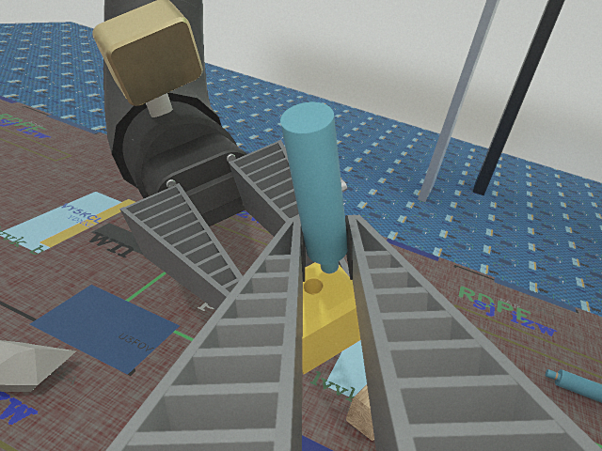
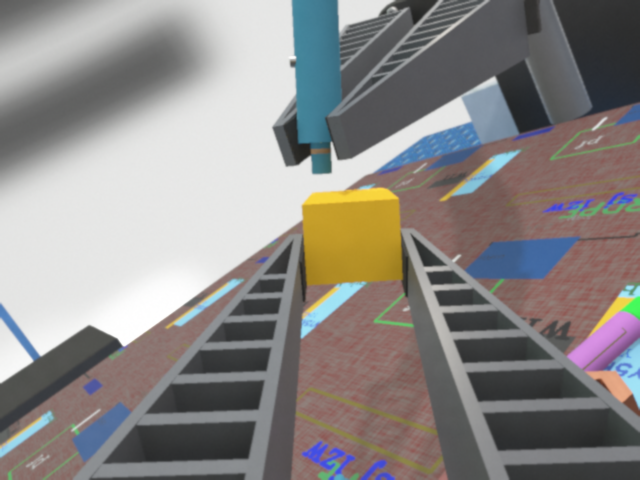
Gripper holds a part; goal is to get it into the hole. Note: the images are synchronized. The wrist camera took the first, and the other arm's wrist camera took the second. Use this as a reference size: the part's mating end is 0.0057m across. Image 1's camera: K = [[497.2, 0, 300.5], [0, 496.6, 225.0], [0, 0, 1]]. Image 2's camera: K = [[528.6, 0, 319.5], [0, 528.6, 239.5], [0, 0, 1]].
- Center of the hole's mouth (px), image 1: (313, 285)
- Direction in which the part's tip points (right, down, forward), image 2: [0.04, 0.98, 0.17]
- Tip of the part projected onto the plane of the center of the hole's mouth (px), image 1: (330, 276)
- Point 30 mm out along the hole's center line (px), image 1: (304, 221)

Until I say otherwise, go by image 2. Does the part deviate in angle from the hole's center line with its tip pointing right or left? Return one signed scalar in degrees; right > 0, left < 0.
-1.3

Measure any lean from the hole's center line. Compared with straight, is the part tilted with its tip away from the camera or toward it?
It's tilted with its tip away from the camera.

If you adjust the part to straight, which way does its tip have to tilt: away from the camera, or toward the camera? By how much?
Toward the camera, 3.1 degrees
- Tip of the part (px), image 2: (322, 173)
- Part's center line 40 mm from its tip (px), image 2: (315, 22)
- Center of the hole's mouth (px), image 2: (345, 191)
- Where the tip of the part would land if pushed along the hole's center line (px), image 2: (323, 192)
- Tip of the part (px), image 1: (329, 266)
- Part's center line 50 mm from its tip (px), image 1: (309, 133)
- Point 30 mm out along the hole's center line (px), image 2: (339, 81)

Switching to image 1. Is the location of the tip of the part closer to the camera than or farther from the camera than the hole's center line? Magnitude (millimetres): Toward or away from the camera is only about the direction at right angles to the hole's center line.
Farther, 3 mm

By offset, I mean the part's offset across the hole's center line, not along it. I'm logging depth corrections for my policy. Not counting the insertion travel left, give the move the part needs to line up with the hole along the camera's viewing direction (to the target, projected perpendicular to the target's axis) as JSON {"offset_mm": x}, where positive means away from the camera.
{"offset_mm": -3}

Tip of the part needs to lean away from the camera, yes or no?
Yes

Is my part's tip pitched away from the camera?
No.
